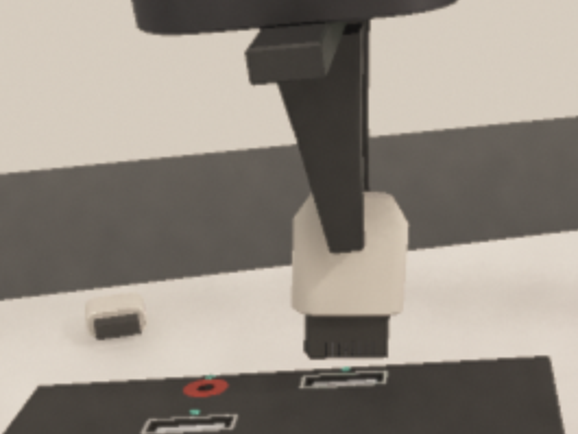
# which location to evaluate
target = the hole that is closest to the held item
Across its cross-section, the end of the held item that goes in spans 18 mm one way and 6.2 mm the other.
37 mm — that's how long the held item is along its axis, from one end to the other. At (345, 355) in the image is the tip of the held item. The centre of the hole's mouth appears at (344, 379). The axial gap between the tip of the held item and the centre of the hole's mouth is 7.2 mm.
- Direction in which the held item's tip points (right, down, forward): [-0.08, 0.96, 0.28]
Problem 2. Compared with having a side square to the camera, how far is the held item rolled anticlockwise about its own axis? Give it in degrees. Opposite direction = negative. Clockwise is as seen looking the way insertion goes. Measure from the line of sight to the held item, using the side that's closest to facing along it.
15
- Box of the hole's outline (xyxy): [302, 371, 384, 387]
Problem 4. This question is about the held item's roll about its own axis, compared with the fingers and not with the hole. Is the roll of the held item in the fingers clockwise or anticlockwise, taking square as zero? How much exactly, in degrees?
Anticlockwise, 18°
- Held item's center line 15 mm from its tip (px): (348, 290)
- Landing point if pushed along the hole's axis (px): (348, 384)
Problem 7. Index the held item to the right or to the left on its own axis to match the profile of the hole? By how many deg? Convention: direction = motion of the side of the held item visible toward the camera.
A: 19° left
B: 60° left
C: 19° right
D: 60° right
A
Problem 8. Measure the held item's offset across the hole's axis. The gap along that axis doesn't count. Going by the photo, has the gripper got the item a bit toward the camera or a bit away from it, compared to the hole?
A bit toward the camera, 3.3 mm.
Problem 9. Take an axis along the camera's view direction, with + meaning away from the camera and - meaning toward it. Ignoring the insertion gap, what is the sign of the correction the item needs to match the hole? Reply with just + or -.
+
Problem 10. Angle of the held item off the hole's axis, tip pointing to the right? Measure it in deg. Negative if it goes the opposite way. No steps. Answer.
-8
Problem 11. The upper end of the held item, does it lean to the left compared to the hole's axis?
No
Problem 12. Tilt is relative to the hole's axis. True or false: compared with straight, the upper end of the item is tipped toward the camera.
False
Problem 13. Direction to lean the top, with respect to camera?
Toward the camera.
